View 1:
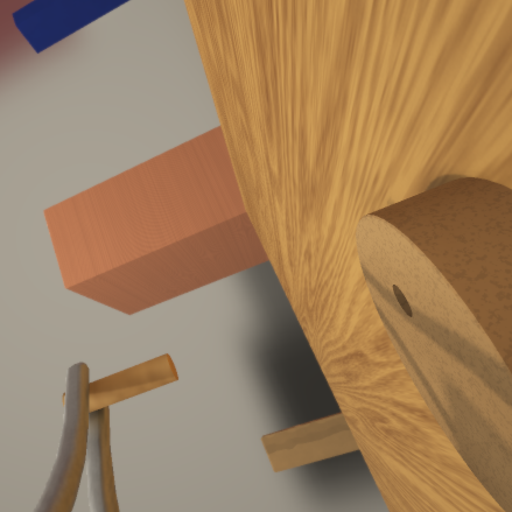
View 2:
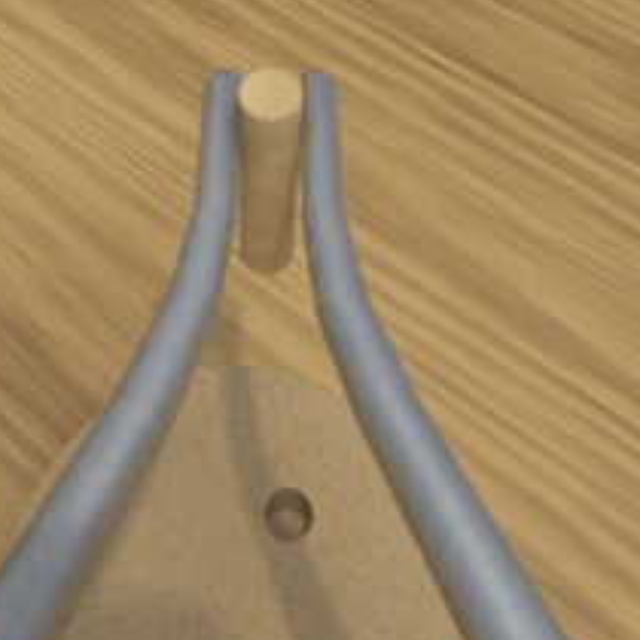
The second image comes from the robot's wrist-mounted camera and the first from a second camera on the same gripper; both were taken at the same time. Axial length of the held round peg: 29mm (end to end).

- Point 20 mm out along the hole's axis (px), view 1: (304, 334)
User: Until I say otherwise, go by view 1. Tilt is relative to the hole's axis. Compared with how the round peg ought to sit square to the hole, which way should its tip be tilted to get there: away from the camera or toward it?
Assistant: Toward it
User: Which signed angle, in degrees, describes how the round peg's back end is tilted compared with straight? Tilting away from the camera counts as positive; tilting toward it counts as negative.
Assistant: -2°
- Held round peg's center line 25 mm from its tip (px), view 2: (270, 118)
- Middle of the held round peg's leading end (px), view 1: (172, 366)
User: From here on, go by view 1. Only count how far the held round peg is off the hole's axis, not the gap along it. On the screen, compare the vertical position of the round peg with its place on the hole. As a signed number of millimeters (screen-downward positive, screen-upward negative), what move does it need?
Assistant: +2.9 mm
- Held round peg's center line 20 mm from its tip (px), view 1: (100, 393)
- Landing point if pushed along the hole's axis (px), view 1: (386, 290)
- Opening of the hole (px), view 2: (288, 514)
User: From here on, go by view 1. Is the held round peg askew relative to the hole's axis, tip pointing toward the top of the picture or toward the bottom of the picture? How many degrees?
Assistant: Up, 1 degree
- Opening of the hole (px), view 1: (402, 300)
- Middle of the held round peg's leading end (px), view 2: (266, 248)
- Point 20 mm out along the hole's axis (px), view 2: (291, 441)
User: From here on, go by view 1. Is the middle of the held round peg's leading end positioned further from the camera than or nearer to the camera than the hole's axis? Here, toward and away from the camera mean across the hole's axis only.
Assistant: Further
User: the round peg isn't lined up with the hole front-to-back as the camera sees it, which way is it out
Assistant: back, away from the camera
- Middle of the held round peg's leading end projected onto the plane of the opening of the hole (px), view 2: (263, 458)
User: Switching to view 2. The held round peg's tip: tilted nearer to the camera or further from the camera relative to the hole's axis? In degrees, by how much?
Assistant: Further, 2 degrees
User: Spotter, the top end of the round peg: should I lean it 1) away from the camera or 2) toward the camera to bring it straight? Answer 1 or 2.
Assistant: 1
